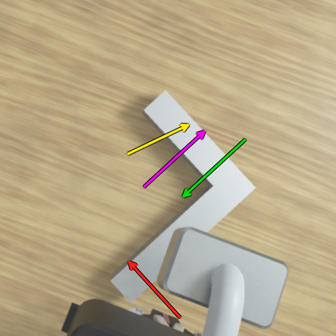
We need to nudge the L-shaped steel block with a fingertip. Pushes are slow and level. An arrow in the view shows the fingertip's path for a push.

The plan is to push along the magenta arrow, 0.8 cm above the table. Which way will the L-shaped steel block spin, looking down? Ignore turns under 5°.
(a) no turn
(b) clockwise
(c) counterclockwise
b
